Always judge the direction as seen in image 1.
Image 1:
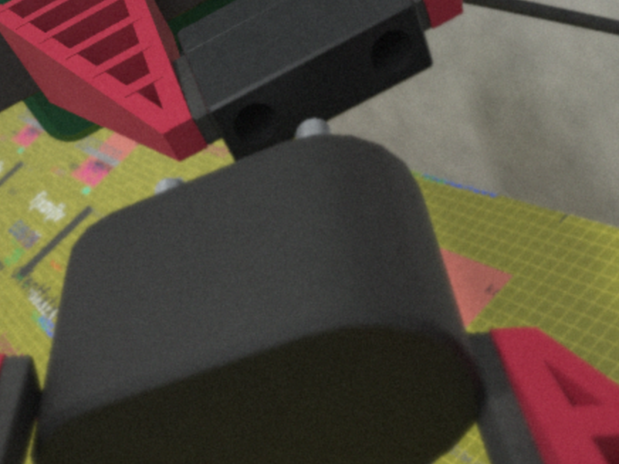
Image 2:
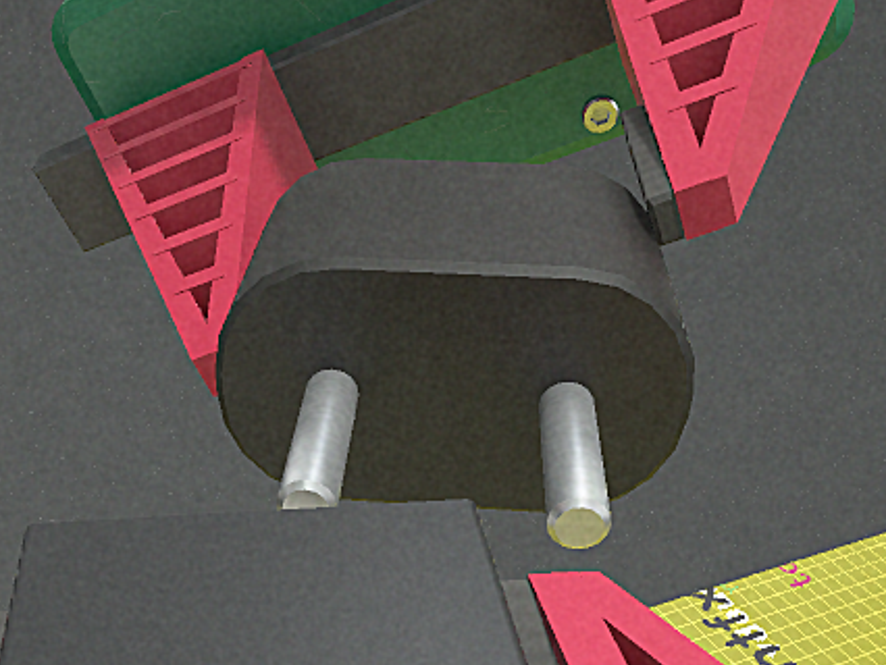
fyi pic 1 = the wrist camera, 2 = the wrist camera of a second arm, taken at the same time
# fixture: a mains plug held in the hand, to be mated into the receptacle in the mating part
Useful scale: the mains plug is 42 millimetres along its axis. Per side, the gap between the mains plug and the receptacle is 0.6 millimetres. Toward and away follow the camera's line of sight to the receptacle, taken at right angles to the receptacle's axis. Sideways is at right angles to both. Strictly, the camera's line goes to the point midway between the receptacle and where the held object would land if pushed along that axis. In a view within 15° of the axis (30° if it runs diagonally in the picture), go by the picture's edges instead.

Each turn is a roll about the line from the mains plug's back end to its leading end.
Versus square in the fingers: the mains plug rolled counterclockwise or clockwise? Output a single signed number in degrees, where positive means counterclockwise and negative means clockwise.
+23
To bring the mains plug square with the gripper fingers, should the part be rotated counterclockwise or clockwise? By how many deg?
23 degrees clockwise
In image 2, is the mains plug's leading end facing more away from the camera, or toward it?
Toward
